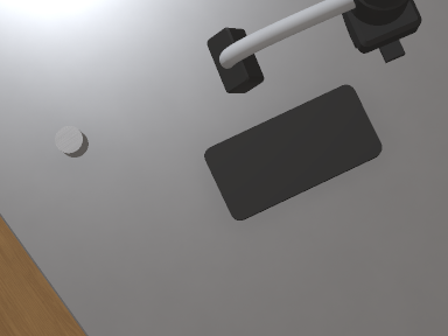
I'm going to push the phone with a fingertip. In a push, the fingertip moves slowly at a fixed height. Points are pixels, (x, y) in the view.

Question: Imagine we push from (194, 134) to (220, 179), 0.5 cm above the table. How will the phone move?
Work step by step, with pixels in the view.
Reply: In the view, it goes mostly down.
The center of mass is at (293, 152).
The push's line passes left of the center of mass.
Pushing down, left of the center of mass, turns it counterclockwise.
Answer: It slides, and turns counterclockwise by about 20° (seen from above).
